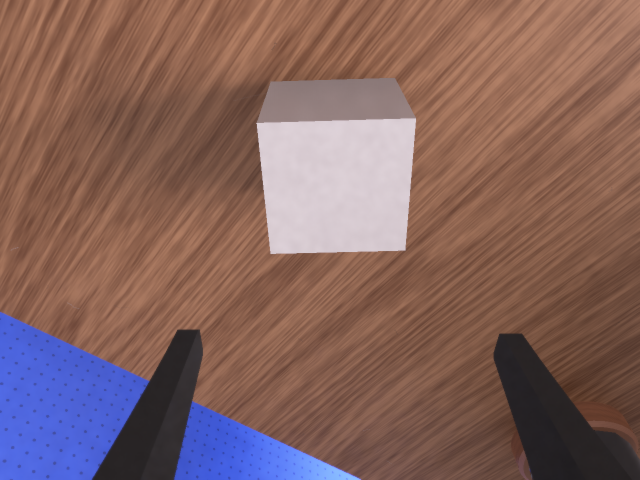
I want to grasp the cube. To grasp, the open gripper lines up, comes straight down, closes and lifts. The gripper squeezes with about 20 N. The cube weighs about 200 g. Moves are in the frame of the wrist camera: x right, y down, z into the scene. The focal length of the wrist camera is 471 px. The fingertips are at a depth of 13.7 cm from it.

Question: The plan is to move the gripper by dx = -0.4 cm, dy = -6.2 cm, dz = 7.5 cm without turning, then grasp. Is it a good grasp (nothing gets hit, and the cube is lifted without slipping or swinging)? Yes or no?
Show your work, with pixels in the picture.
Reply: Open fingertips: (235, 166) and (426, 169)
Their height above the table: 3.8 cm
Way in: clear.
The fingers overlap it by 2.2 cm from their tips.
Width at the pads: 6.0 cm
Once gripped, the pads press on it head-on.
Weight: about 200 g
Center of mass: (335, 162), 0.1 cm horizontally from the middle of where it's gripped
The pads can hold that.
Answer: Yes

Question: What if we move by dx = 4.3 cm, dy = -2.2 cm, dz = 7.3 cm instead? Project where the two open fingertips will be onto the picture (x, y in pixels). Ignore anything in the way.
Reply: (338, 256) and (531, 259)

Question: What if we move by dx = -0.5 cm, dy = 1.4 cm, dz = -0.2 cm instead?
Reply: (181, 390) and (481, 393)

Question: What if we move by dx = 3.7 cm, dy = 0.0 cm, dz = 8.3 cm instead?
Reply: (325, 302) and (509, 304)

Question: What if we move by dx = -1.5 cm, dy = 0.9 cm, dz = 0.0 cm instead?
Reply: (151, 372) and (446, 375)
